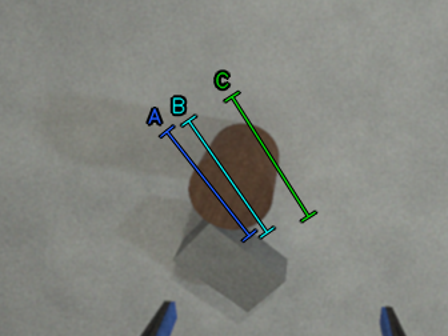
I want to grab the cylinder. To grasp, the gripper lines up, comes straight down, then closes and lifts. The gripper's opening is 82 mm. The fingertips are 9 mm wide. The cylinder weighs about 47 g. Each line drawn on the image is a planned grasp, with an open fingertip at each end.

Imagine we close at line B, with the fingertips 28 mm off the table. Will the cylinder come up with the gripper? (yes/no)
yes
